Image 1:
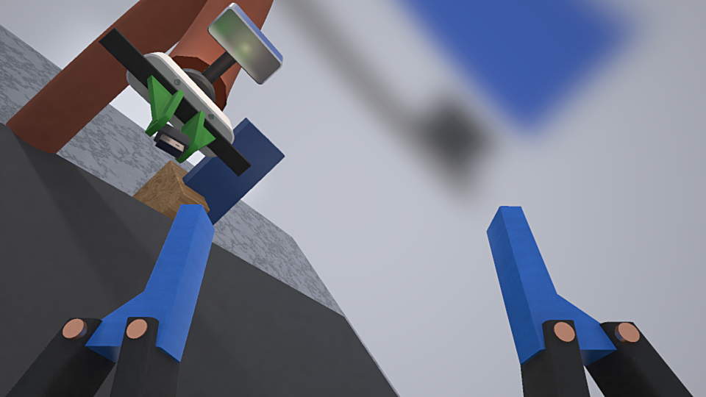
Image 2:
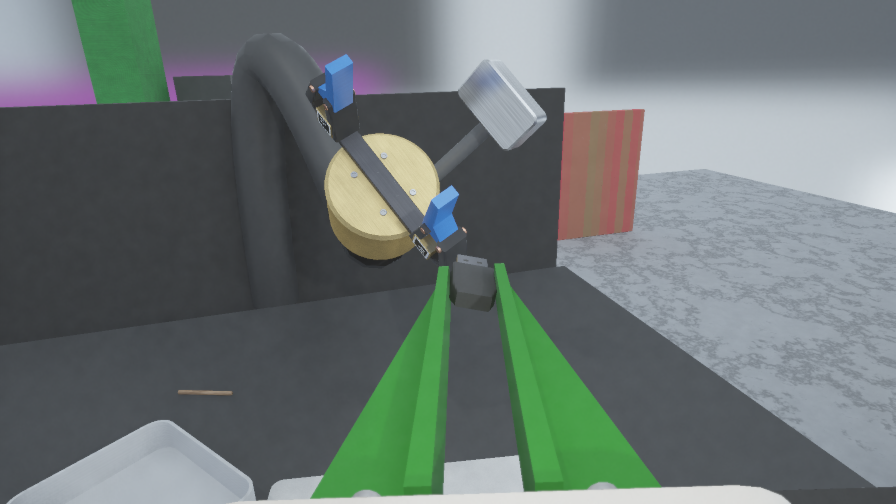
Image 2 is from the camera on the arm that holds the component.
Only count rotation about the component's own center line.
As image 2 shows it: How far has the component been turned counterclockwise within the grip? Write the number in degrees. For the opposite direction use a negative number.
-14
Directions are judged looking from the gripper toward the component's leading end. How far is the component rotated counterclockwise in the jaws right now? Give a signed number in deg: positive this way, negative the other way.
-14
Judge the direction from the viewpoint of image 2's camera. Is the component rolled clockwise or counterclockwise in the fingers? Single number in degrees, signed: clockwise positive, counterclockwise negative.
14
